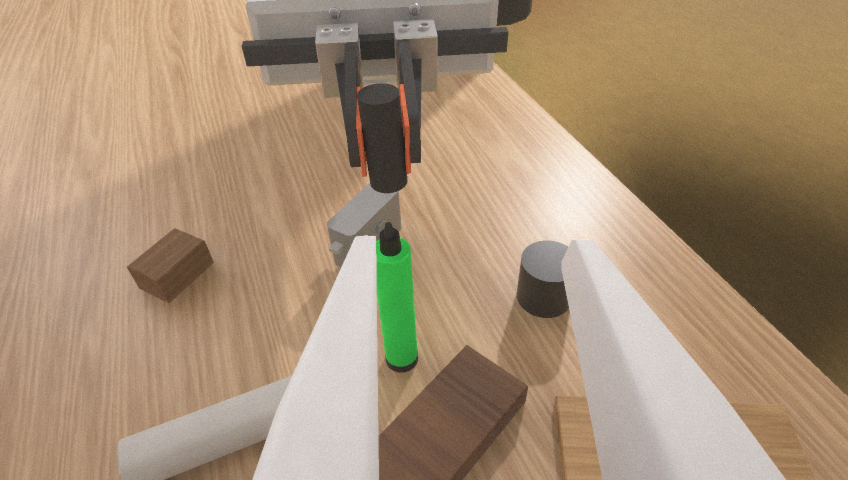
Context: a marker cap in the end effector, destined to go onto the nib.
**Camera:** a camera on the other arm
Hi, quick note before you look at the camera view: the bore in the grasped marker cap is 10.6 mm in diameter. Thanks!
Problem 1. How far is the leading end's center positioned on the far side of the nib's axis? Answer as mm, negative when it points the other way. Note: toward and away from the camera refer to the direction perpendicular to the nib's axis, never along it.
-2.8
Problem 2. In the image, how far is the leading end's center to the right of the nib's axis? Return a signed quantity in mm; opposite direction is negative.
1.8
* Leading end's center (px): [389, 182]
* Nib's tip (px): [388, 224]
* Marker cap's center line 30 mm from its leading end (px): [380, 109]
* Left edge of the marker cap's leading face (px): [370, 184]
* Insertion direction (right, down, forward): [0.03, 0.72, 0.70]
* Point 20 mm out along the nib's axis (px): [384, 184]
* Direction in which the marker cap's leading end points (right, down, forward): [0.05, 0.73, 0.68]
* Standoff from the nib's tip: 23.2 mm
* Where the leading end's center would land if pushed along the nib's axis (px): [393, 228]
